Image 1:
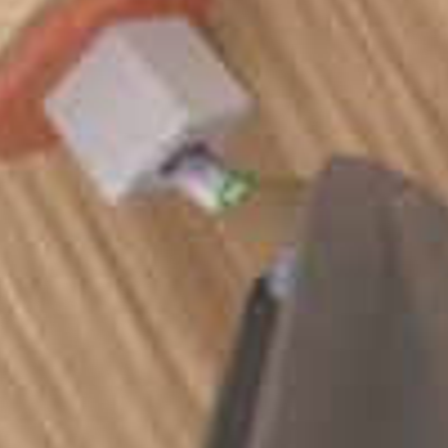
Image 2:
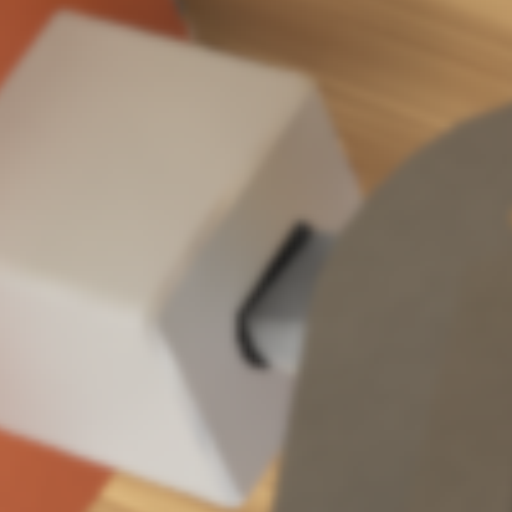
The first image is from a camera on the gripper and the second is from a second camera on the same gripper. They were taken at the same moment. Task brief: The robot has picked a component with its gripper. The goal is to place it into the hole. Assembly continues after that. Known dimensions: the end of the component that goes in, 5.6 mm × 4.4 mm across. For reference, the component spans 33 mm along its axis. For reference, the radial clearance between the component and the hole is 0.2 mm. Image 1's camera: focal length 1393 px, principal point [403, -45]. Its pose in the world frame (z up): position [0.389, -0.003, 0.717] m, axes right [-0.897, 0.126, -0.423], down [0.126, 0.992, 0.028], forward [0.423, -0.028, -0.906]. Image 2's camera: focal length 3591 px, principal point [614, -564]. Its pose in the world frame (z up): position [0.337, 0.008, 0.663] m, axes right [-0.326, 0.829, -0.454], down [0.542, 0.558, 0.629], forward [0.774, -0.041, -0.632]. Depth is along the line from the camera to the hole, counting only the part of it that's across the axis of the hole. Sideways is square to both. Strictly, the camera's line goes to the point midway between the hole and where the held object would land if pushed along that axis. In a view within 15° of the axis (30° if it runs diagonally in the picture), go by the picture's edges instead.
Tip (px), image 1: [193, 164]
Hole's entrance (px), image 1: [186, 155]
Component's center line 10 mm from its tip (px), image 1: [265, 207]
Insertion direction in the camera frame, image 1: [-0.63, -0.73, 0.27]
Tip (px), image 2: [302, 301]
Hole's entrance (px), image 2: [279, 294]
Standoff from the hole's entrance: 1.1 mm
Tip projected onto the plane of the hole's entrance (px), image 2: [279, 294]
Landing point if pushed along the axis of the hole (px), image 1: [186, 155]
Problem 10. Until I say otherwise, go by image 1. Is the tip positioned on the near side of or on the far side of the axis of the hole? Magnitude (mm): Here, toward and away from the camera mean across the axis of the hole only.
0.0 mm
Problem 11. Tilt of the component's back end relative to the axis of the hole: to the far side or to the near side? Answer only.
Near side
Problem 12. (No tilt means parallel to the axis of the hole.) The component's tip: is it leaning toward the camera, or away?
away
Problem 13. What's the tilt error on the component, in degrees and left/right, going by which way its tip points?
18° left
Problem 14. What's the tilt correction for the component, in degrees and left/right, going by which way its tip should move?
18° right
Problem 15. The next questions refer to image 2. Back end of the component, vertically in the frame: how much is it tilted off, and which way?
5°, up
